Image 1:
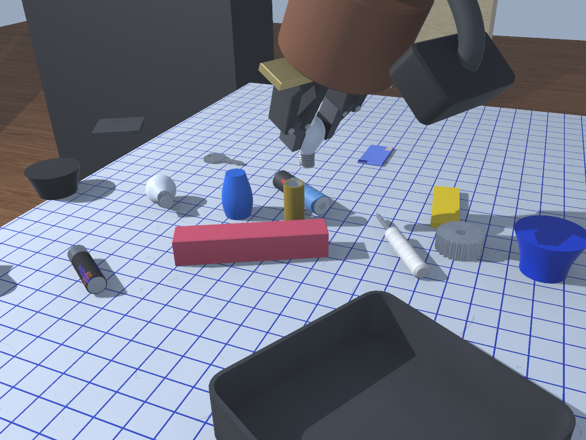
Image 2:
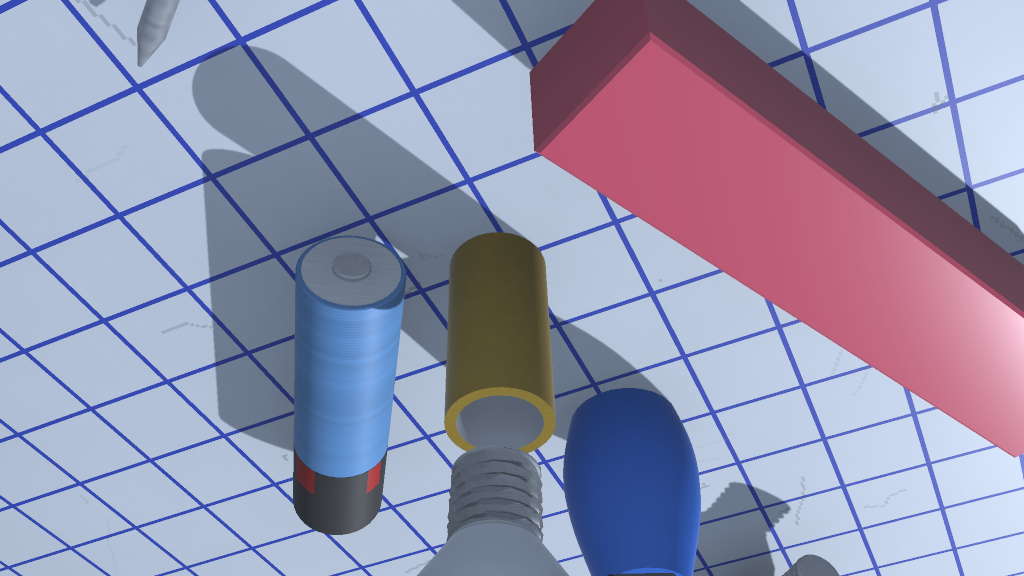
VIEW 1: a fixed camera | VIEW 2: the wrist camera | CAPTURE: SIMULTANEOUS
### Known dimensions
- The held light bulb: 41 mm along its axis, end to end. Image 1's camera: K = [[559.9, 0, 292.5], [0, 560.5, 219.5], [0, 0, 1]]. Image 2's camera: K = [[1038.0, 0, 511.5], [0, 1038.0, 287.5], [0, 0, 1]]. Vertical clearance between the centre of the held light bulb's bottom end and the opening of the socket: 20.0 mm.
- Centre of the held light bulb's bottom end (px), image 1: (307,165)
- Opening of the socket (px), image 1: (293,183)
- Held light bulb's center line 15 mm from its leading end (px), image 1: (307,147)
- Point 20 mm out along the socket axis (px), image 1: (293,160)
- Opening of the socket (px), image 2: (500,424)
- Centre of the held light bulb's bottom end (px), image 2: (496,470)
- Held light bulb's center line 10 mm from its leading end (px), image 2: (494,537)
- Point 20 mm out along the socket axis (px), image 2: (501,536)
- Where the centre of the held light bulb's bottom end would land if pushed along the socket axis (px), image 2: (495,357)
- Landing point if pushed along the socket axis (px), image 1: (307,188)
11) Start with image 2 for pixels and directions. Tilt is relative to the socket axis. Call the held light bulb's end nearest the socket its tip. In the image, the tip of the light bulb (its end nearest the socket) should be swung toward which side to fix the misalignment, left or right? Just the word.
left
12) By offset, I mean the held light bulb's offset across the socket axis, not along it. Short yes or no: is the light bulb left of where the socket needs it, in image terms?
Yes
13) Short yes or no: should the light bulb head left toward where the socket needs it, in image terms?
No
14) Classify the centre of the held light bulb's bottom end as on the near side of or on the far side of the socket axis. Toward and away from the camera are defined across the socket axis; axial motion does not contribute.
Near side
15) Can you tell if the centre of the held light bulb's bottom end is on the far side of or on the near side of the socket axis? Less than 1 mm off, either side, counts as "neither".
Near side
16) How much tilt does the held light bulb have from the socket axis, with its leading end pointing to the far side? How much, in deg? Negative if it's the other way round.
0
